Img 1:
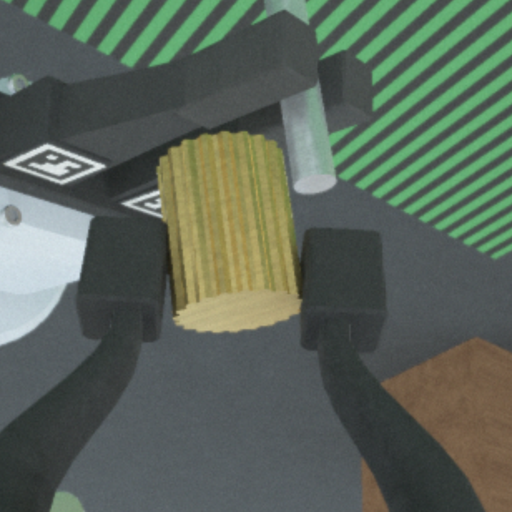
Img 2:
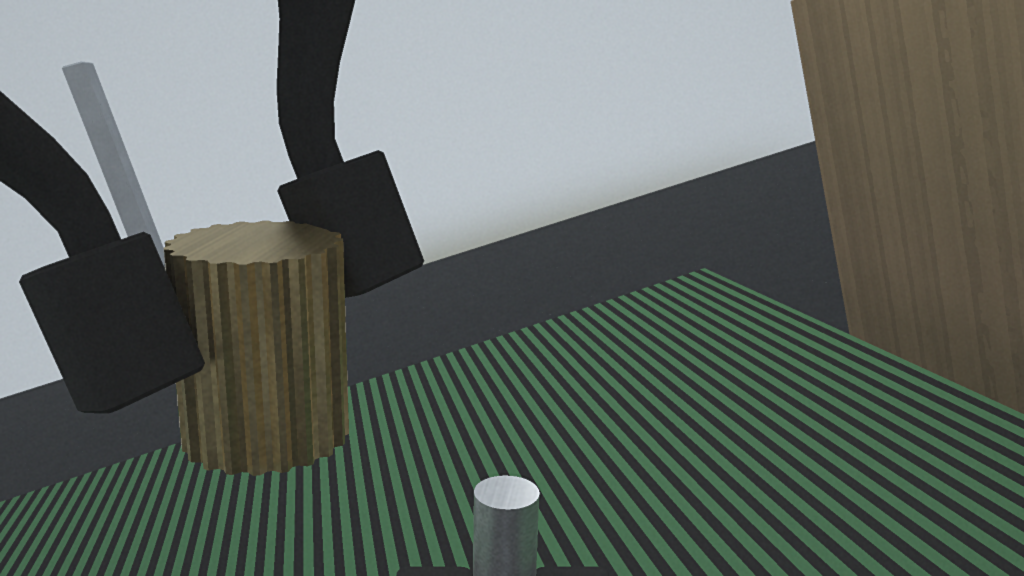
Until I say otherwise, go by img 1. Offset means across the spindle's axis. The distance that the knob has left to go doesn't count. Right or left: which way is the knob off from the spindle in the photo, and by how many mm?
Left, 14.8 mm
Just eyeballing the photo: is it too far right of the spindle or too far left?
It's too far left.
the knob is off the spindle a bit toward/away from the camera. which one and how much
toward, 24.3 mm
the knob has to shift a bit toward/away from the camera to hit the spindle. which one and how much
away, 24.3 mm
